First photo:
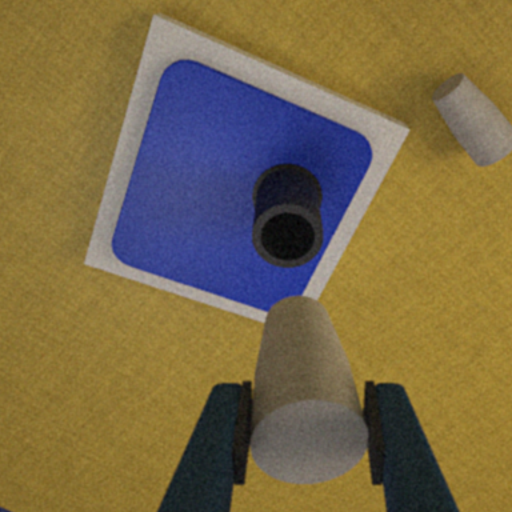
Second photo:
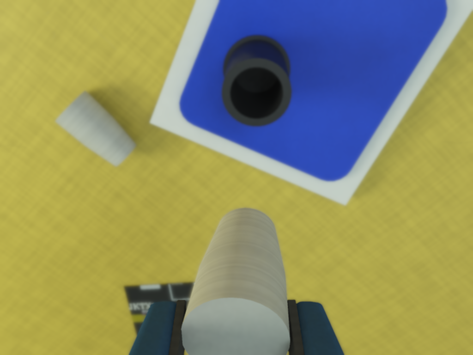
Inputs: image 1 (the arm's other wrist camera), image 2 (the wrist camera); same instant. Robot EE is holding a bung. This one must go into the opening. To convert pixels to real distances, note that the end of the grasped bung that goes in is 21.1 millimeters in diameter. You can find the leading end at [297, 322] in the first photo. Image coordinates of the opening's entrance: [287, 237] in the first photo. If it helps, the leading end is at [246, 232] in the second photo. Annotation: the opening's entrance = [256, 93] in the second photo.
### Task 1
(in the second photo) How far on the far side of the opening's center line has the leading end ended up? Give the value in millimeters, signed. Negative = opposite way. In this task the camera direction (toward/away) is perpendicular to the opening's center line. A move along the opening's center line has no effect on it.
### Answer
16
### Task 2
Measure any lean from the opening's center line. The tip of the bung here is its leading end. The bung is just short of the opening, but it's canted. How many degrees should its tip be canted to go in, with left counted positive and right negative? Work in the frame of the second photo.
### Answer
+2°
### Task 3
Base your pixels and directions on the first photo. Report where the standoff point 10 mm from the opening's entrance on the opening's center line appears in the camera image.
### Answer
[287, 249]
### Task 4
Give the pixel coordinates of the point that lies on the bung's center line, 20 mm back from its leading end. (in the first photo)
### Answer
[302, 377]
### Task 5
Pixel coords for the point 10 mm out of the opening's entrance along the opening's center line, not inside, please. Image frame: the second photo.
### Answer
[256, 101]
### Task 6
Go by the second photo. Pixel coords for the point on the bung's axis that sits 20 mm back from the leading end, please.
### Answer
[241, 280]
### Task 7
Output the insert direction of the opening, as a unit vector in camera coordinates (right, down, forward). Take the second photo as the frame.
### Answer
[0.04, -0.45, 0.89]
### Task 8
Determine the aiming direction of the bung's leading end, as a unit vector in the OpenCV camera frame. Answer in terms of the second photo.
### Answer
[0.08, -0.47, 0.88]
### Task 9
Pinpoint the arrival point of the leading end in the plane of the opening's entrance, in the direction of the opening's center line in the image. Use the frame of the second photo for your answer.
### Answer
[250, 131]
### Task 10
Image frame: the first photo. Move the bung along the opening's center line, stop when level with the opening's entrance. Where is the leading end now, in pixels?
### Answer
[293, 199]
